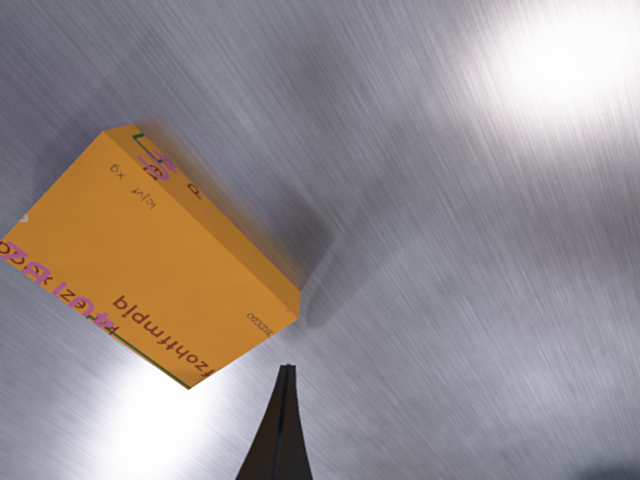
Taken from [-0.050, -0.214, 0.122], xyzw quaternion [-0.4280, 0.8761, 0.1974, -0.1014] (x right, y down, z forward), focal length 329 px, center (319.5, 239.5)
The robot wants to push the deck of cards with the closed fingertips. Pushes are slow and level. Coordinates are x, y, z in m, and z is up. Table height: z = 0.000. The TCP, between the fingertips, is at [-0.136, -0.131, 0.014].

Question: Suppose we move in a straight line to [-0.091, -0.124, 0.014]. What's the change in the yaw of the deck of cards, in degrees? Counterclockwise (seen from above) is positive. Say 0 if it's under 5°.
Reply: 0

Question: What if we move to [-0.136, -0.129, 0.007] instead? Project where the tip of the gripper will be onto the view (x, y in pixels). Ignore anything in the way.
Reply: [286, 363]

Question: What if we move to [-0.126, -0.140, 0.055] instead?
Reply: [280, 443]
